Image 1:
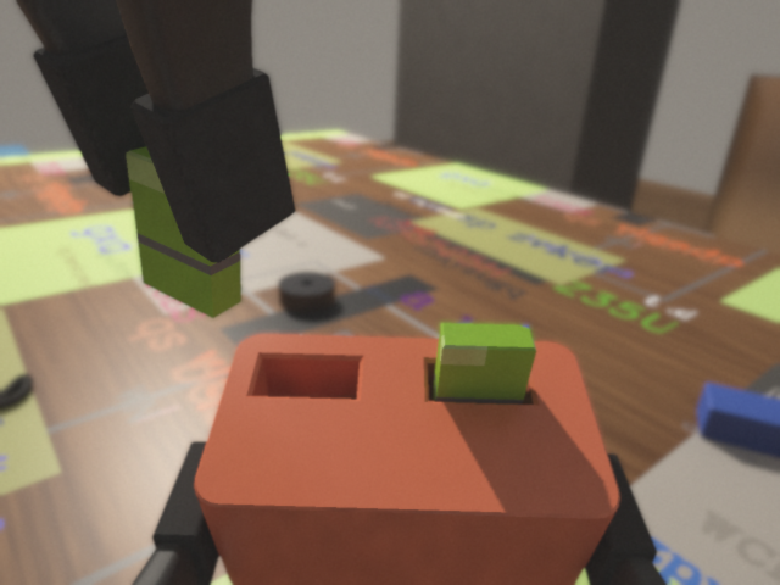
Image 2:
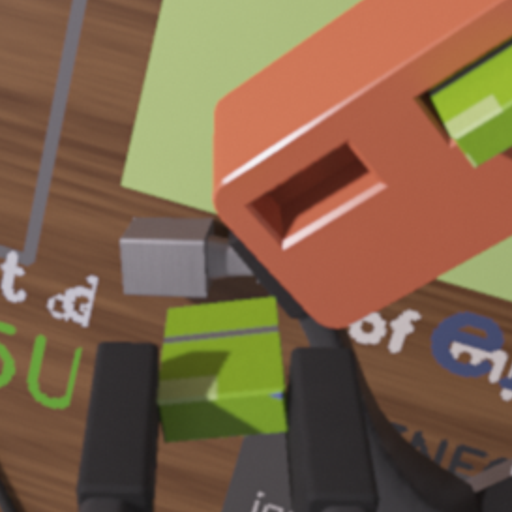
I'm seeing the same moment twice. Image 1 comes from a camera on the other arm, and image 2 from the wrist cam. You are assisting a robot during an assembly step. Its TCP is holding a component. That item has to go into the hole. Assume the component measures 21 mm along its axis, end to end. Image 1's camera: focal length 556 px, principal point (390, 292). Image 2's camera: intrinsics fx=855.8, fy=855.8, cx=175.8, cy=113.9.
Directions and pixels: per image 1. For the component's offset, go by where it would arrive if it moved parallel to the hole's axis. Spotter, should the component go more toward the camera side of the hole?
Yes

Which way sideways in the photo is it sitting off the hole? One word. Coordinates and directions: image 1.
left

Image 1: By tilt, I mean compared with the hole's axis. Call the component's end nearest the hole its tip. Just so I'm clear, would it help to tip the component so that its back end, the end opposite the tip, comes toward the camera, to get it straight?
Yes

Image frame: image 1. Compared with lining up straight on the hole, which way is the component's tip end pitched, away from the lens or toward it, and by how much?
Toward the lens, 6°

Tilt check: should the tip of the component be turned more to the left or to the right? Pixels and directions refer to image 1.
right

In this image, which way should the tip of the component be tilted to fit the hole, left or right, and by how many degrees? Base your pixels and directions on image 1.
Right, 8 degrees

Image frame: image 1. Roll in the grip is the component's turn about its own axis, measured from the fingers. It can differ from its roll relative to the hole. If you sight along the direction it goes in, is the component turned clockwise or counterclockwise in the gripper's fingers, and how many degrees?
Counterclockwise, 10 degrees

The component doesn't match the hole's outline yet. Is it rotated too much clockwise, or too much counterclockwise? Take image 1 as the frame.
It's rotated too much clockwise.

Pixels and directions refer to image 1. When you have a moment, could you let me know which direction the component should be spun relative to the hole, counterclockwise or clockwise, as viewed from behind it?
Counterclockwise
